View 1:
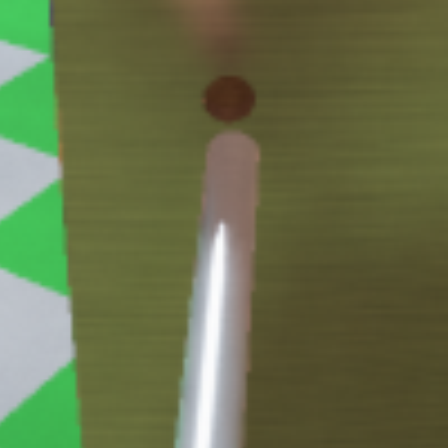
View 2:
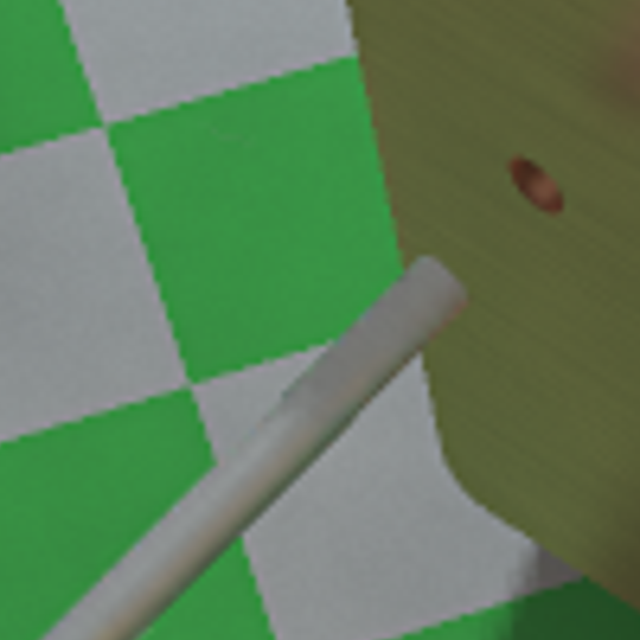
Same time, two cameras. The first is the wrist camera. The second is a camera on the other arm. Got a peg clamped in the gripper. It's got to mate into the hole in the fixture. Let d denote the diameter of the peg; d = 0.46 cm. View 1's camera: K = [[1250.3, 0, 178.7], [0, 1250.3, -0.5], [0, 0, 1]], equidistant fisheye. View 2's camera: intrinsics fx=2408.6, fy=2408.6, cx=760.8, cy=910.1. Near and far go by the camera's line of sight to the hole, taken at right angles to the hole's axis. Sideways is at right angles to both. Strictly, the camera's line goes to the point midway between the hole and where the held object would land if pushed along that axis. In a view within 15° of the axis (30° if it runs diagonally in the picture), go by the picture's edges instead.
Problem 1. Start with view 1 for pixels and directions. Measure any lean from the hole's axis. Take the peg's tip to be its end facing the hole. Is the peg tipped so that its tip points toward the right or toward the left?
Its tip points toward the right.
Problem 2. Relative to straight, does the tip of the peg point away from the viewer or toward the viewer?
toward
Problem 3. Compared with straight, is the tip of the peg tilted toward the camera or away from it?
The tip is tilted 6° toward the camera.
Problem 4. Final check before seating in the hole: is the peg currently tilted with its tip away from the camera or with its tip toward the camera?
It is tilted with its tip 6° toward the camera.
